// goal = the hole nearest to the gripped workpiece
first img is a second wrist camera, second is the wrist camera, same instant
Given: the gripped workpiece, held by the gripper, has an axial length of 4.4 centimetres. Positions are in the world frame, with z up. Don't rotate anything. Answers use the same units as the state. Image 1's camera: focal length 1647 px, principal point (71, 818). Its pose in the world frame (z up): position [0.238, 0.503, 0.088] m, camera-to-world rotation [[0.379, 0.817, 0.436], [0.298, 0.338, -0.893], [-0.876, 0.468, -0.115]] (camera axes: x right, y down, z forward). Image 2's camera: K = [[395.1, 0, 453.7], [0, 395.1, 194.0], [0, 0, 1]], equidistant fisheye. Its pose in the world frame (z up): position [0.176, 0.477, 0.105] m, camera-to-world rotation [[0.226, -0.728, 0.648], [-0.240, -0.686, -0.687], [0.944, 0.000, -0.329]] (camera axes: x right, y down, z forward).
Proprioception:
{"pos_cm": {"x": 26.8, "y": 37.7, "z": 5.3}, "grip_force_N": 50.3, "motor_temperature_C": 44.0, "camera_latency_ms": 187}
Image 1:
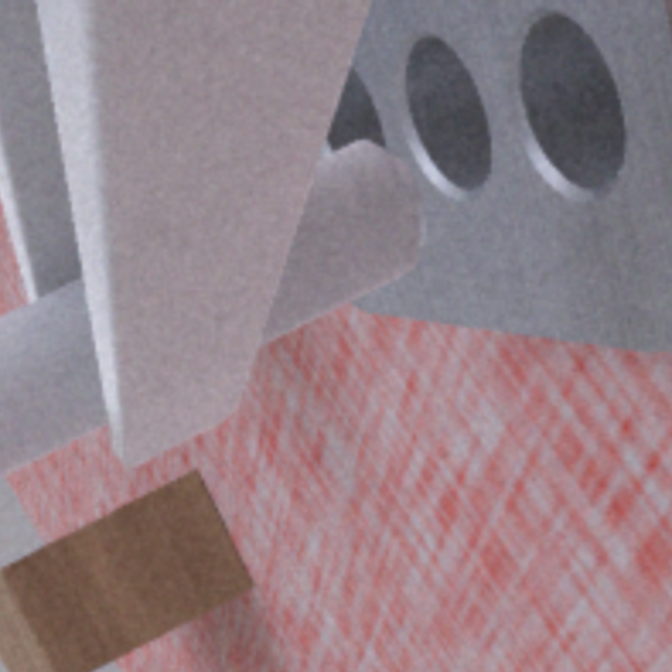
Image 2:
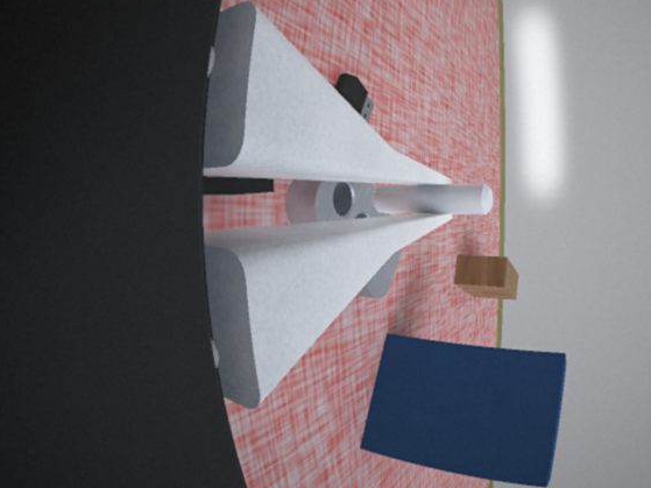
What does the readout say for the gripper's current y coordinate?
37.7

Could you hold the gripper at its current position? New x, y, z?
{"x": 26.8, "y": 37.7, "z": 5.3}

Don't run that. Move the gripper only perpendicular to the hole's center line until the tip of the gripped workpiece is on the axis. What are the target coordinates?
{"x": 26.7, "y": 37.8, "z": 5.3}
